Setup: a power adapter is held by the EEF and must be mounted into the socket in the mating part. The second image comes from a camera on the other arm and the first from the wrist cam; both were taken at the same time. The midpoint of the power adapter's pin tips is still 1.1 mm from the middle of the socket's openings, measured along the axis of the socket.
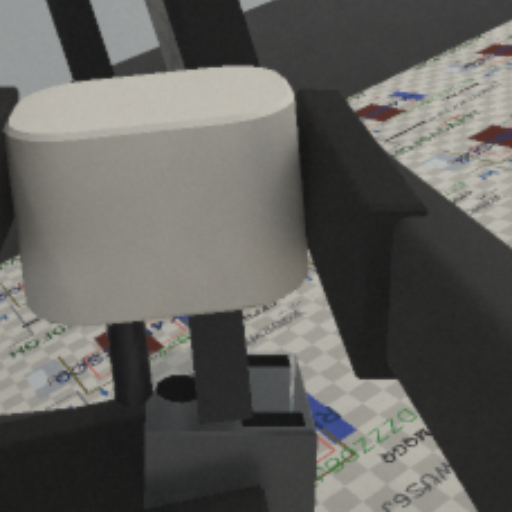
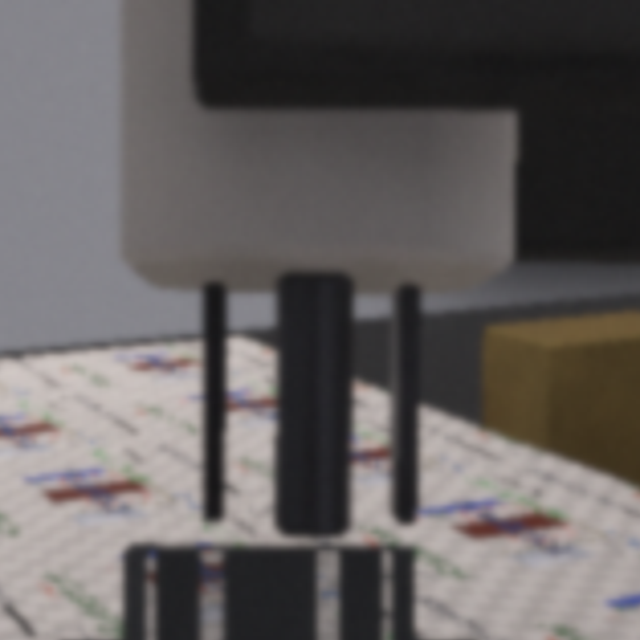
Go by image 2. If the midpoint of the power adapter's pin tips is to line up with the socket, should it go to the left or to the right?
left

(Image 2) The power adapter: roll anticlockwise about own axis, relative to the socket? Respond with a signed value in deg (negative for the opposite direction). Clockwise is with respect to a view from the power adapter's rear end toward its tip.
0

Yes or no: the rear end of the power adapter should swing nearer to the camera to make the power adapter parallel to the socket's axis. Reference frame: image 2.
no

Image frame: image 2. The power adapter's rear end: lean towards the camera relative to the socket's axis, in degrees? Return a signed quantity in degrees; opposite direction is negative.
7

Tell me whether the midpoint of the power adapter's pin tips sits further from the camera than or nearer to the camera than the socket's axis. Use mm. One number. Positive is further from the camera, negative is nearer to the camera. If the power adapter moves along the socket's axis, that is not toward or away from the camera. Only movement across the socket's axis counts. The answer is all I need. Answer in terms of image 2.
-5.8

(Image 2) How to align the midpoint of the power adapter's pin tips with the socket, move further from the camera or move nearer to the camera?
further
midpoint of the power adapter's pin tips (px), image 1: (181, 392)
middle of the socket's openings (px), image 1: (226, 388)
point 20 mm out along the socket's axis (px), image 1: (230, 238)
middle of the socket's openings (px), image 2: (269, 547)
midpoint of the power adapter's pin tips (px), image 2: (310, 528)
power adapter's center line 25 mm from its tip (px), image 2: (314, 136)
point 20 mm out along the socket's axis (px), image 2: (270, 255)
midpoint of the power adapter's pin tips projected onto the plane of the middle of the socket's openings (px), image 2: (310, 545)
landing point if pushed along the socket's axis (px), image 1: (181, 400)
